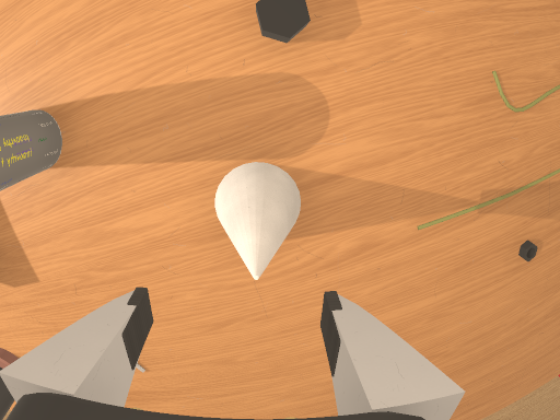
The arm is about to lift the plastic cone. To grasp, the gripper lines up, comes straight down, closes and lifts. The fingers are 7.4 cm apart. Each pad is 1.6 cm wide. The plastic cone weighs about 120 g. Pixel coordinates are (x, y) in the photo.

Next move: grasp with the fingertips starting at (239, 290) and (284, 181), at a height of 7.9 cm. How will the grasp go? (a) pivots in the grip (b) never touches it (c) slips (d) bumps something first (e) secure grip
e
